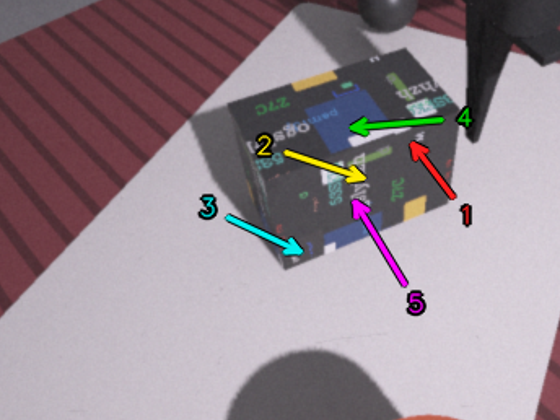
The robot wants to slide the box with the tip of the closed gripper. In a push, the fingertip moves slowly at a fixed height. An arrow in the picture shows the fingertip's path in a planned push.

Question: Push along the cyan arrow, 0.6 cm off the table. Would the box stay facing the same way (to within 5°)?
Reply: No.
